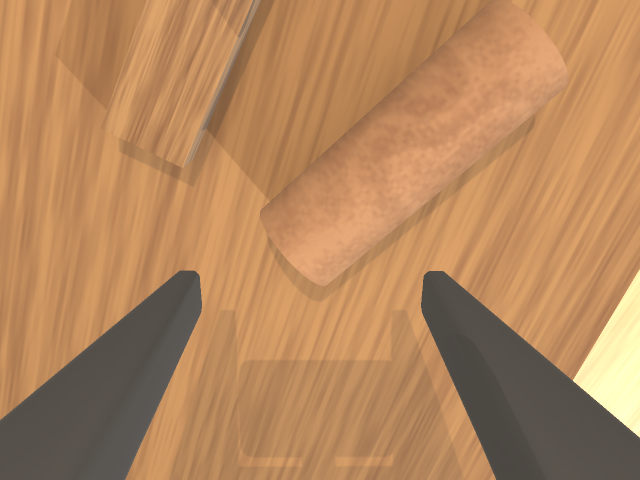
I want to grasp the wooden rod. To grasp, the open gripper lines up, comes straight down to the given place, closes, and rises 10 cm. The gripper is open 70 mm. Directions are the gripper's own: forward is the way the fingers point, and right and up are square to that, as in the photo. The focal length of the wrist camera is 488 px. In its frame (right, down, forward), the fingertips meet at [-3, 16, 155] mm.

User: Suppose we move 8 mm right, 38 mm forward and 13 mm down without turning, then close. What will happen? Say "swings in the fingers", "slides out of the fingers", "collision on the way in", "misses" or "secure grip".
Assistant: slides out of the fingers

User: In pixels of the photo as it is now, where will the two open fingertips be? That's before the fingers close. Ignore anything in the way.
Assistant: [243, 277] and [418, 277]

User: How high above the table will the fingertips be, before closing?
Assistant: 31 mm

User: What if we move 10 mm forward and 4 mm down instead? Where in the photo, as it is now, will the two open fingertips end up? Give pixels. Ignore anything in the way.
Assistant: [208, 288] and [414, 289]

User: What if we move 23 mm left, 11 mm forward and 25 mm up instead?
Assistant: [128, 204] and [348, 205]
